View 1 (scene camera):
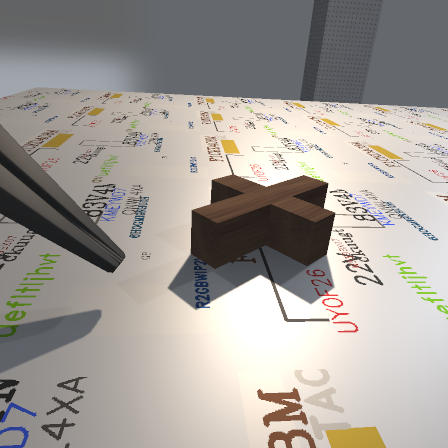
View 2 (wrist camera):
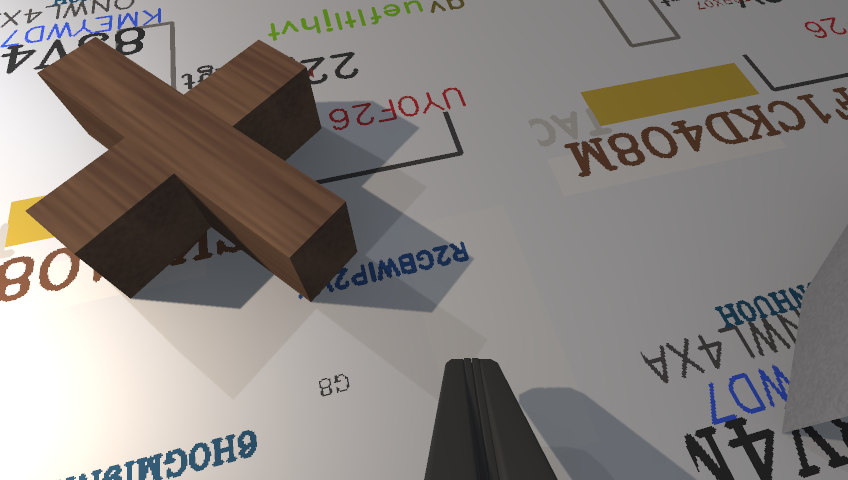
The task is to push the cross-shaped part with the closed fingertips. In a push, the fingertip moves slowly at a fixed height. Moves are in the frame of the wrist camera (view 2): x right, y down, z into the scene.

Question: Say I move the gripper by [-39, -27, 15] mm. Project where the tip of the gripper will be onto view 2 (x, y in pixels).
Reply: [295, 230]

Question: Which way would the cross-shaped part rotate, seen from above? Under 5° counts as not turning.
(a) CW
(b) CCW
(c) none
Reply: c

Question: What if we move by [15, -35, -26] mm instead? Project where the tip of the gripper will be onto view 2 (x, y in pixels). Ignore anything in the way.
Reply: [589, 168]
